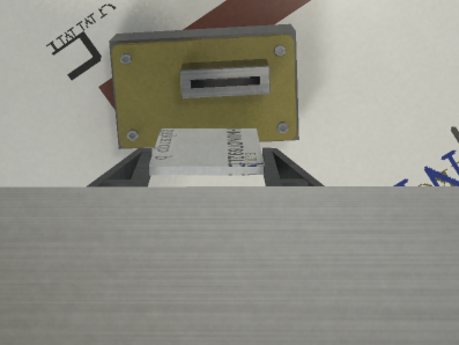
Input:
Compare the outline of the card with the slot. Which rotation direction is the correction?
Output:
Counterclockwise

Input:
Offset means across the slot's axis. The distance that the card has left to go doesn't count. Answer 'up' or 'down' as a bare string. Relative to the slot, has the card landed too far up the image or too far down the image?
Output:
up

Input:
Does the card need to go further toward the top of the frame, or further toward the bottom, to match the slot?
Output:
Further toward the bottom

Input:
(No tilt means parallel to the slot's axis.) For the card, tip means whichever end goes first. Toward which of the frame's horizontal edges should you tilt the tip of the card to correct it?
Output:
Toward the top edge

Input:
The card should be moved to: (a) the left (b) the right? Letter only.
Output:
b
